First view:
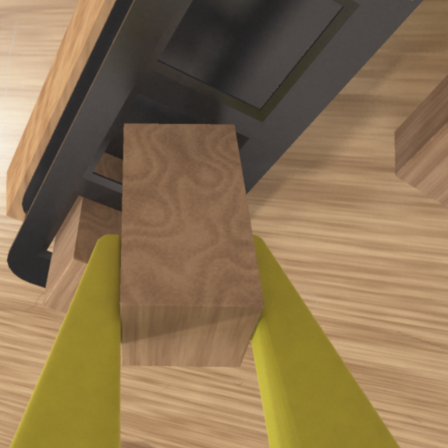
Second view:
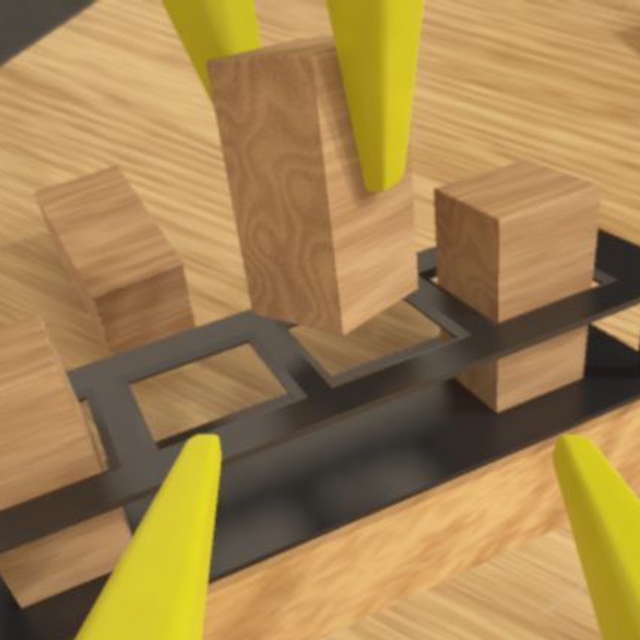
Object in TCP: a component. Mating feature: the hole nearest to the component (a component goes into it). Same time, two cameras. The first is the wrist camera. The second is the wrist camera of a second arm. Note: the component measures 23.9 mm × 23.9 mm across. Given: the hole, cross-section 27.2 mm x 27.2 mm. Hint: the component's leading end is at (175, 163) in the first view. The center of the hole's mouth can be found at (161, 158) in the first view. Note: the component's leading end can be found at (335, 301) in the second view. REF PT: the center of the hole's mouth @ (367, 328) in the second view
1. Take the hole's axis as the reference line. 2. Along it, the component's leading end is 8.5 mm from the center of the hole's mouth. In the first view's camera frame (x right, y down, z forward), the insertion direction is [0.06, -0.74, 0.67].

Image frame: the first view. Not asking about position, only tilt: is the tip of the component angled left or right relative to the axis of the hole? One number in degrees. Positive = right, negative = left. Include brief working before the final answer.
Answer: Tip at (175, 163)
30 mm back along its center line: (181, 268)
If it were straight, that would be at (176, 260)
The difference has a component of 5.6 px right
At about 5.06 px/mm, that's 5.6 / 5.06 = 1.1 mm
Its rear end leans asin(1.1 / 30) = 2° that way, so its tip points left
Answer: -2

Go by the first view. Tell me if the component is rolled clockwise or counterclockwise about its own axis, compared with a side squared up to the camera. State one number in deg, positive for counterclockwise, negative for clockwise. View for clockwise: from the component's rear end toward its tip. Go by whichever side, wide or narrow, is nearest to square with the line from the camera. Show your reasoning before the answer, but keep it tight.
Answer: Across its tip, its midline runs from (124, 162) to (226, 163)
Square to the camera, that would run from (124, 166) to (226, 159)
So it's rolled about 7° clockwise
Answer: -7

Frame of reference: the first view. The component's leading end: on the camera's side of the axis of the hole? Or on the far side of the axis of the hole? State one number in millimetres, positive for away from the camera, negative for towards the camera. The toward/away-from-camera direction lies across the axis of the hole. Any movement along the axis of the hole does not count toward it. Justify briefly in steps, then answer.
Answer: The first view: tip at (175, 163), hole at (161, 158)
The second view: tip at (335, 301), hole at (367, 328)
Let g be the gap along the axis, d the offset away from the first view's camera, and s the offset to the right in the first view
s ≈ 3.2 mm
In the first view it looks 1.0 mm out along the axis: 0.63 g + 0.78 d - 0.01 s = 1.0
In the second view it looks 6.1 mm out along the axis: 0.87 g + 0.4 d + 0.3 s = 6.1
Solving: g = 8.4 mm, d = -5.5 mm
Answer: -5.5

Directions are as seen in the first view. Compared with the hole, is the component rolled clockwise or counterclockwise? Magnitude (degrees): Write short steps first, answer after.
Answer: Across its tip, its midline runs from (124, 162) to (226, 163)
Matched to the hole, that would run from (129, 146) to (217, 179)
So it's rolled about 26° counterclockwise
Answer: Counterclockwise, 26 degrees

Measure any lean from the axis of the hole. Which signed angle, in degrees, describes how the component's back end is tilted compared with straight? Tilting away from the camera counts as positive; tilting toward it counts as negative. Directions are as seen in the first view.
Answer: +5°

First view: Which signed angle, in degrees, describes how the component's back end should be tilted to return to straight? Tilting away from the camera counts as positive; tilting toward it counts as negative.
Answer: -5°
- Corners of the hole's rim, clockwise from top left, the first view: (138, 95), (238, 140), (181, 211), (91, 175)
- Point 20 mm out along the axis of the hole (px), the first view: (161, 214)
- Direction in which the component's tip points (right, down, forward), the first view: [0.02, -0.79, 0.61]
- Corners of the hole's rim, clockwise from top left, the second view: (284, 323), (392, 286), (458, 334), (337, 379)
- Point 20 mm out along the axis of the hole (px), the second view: (357, 238)
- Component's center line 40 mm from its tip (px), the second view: (309, 83)
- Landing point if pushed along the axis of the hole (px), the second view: (340, 338)
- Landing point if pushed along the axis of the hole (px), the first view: (174, 140)

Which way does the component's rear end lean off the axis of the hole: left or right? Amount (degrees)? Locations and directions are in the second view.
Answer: Right, 1 degree

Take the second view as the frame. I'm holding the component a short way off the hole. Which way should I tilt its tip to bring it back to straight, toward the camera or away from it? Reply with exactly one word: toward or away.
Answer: away

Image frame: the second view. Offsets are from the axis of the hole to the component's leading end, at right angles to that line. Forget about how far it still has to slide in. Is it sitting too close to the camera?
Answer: Yes
